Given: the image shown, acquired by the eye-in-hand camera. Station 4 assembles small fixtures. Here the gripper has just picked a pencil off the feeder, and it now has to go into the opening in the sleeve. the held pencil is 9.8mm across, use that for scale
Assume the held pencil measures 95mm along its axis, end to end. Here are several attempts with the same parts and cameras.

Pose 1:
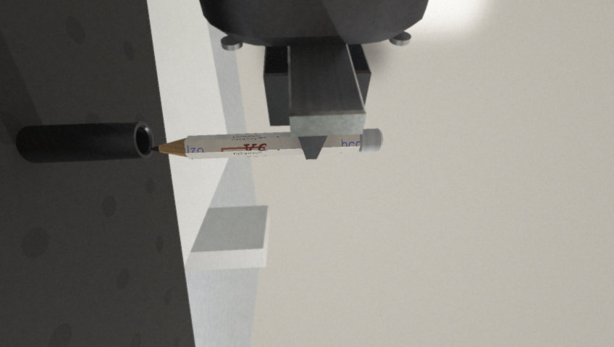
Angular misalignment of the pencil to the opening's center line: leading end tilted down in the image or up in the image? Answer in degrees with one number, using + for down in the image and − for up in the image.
0

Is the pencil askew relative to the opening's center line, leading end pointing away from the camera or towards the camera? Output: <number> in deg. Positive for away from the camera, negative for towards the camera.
0
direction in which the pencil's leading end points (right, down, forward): [-1.00, 0.04, -0.03]

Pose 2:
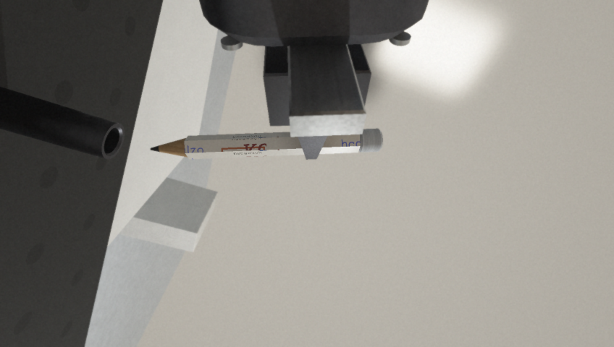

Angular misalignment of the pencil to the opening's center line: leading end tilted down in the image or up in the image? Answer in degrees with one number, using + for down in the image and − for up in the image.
19

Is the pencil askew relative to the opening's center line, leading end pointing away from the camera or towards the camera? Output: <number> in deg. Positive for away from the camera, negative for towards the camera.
9
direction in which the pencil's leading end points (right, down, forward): [-1.00, 0.04, -0.03]

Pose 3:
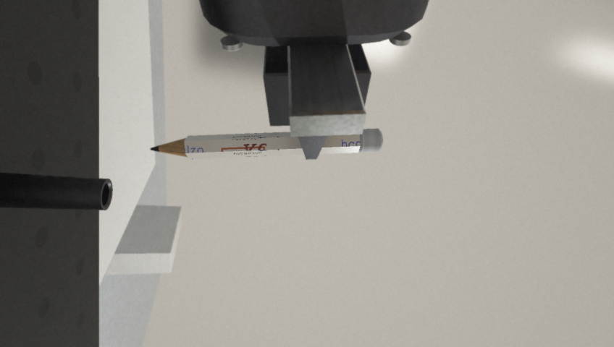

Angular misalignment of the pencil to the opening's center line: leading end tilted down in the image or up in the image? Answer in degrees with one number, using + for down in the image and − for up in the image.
6

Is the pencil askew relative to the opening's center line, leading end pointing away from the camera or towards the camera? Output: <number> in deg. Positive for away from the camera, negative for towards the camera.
16
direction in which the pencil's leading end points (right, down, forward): [-1.00, 0.04, -0.03]

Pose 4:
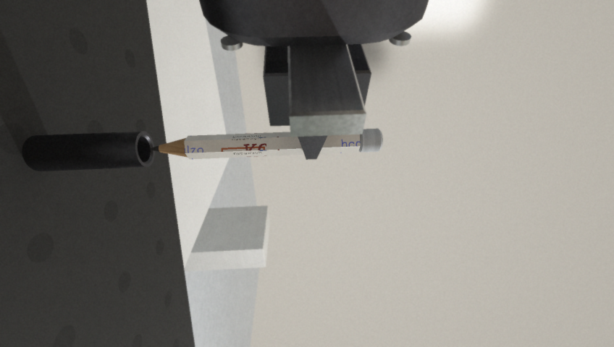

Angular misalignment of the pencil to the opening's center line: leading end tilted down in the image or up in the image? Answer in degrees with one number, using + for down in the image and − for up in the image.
0

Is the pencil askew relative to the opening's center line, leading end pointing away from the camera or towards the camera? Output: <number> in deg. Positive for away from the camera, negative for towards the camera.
0
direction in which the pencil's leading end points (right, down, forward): [-1.00, 0.04, -0.03]

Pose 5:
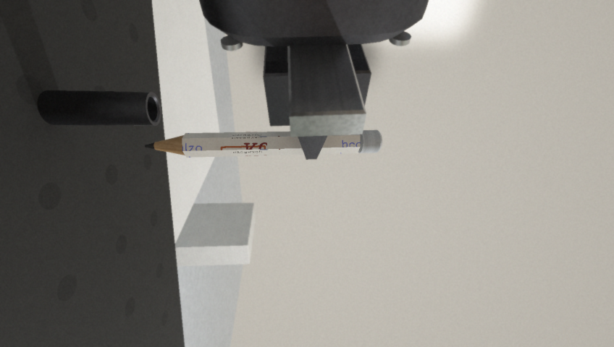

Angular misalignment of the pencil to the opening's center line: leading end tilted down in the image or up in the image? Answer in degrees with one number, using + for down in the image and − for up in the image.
1

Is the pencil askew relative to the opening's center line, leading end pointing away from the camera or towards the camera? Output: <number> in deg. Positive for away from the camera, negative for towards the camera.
-2
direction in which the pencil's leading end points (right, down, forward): [-0.99, 0.03, -0.10]

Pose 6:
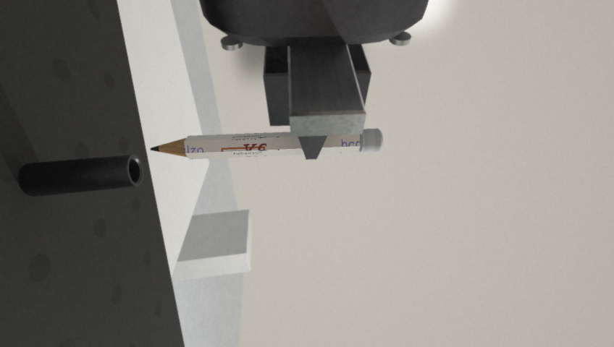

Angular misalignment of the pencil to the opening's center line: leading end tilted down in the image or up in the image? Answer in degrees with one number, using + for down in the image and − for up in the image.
-3

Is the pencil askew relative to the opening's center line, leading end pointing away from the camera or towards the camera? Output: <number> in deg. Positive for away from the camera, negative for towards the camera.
4
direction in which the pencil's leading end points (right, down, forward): [-1.00, 0.04, -0.03]

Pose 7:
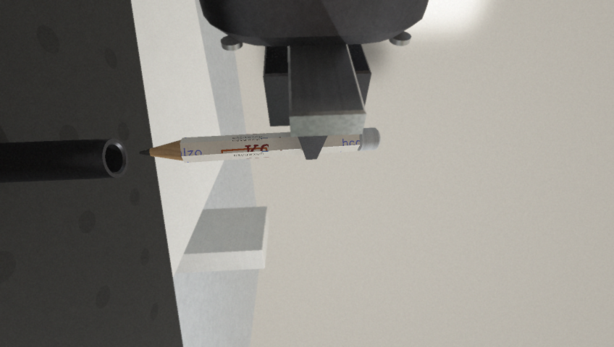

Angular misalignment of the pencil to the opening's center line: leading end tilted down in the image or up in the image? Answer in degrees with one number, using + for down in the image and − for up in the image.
1

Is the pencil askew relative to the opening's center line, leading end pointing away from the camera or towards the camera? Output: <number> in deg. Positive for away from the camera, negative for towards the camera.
-9
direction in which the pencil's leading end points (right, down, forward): [-0.98, 0.08, -0.19]

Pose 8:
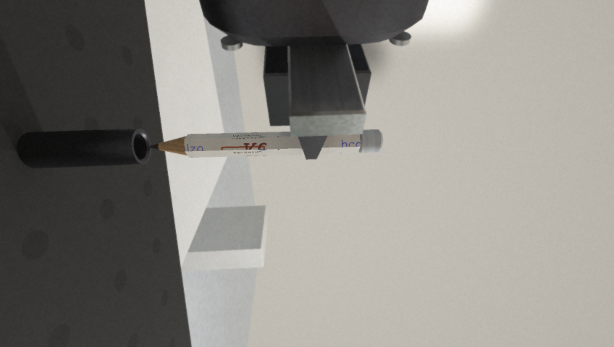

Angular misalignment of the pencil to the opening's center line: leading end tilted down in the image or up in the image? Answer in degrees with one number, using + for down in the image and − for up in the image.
0

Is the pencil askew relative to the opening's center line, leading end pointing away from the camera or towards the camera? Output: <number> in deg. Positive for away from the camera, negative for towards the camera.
0
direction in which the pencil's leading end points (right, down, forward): [-1.00, 0.03, -0.04]
